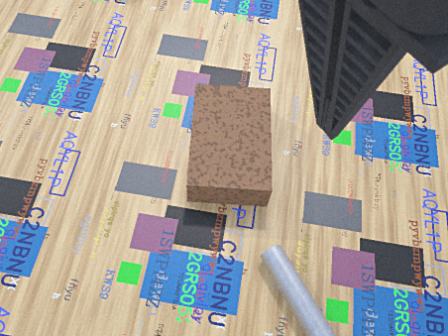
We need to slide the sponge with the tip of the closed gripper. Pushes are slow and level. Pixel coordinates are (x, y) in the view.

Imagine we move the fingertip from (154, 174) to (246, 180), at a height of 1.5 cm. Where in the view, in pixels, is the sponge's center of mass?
(230, 143)

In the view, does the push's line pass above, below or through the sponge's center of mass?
Below it

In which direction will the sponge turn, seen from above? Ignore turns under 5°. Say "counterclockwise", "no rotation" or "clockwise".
counterclockwise
